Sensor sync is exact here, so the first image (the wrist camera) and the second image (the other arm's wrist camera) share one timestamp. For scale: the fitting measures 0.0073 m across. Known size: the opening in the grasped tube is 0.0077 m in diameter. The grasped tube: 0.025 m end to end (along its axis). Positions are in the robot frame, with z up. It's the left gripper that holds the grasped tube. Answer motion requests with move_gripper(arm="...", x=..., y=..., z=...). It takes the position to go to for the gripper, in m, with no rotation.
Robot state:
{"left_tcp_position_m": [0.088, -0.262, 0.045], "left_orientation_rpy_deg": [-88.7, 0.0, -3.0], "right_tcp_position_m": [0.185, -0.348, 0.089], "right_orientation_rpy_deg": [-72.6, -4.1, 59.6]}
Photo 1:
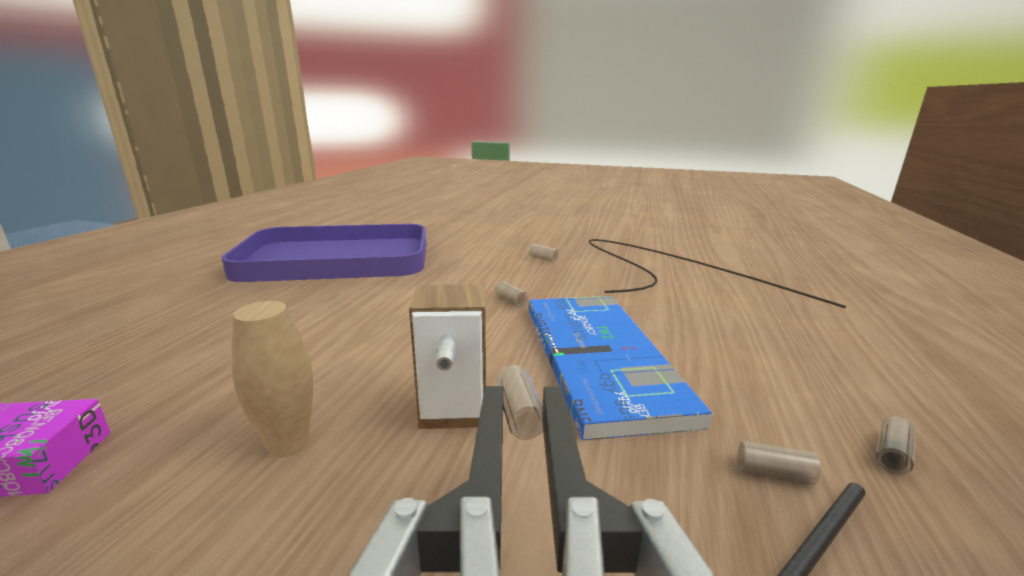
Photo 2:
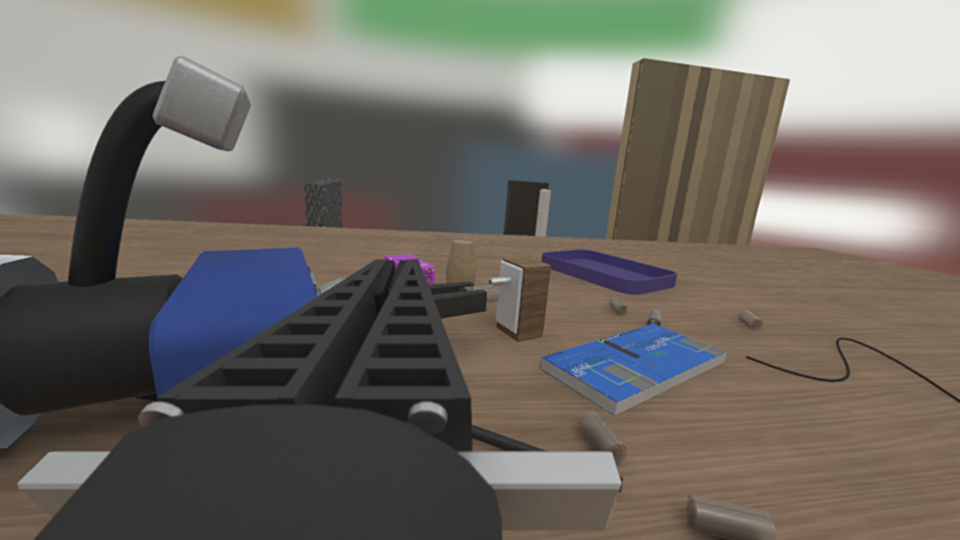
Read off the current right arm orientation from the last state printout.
[-72.6, -4.1, 59.6]
